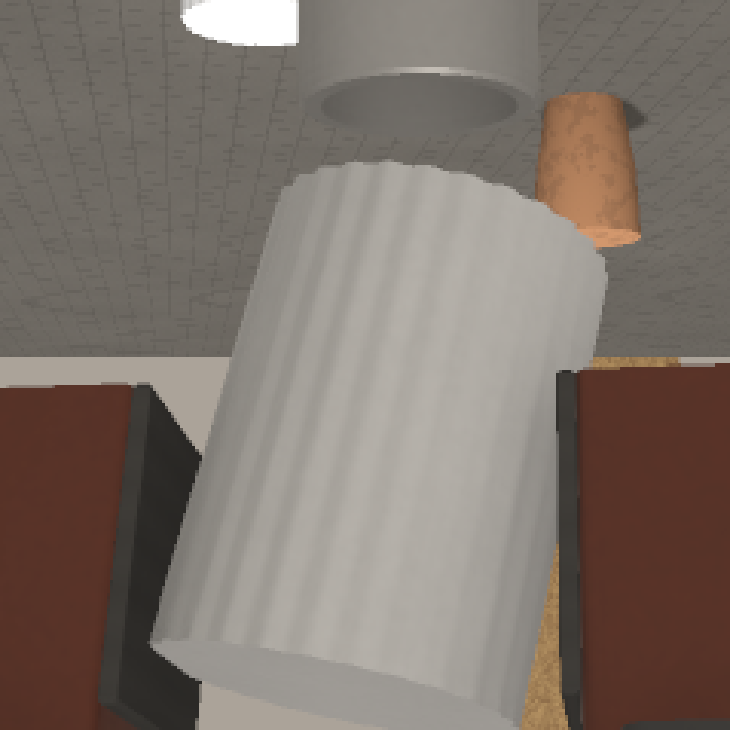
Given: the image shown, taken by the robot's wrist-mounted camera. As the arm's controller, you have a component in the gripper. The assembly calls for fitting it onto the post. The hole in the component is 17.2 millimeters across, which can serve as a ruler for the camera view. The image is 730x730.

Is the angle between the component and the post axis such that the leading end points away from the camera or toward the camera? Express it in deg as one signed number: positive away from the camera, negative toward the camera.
+14.6
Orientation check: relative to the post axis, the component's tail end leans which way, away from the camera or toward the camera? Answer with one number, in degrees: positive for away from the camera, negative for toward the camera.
-14.6
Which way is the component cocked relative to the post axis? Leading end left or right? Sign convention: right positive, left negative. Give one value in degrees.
+13.4
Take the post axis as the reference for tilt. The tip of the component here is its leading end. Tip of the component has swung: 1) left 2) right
2
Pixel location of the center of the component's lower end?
[441, 248]
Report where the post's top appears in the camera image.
[419, 108]
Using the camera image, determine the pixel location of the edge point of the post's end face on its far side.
[421, 138]
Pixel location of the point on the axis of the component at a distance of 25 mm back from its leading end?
[348, 632]
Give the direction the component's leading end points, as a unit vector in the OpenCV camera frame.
[0.19, -0.90, 0.39]
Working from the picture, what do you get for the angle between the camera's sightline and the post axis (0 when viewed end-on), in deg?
74.0°
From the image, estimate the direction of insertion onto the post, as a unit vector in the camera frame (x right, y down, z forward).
[-0.03, -0.99, 0.14]
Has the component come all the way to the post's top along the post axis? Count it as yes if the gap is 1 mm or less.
no
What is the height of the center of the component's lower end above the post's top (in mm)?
9.8 mm
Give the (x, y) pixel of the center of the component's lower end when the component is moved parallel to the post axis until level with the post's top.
[439, 98]
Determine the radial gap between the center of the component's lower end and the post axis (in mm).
2.6 mm
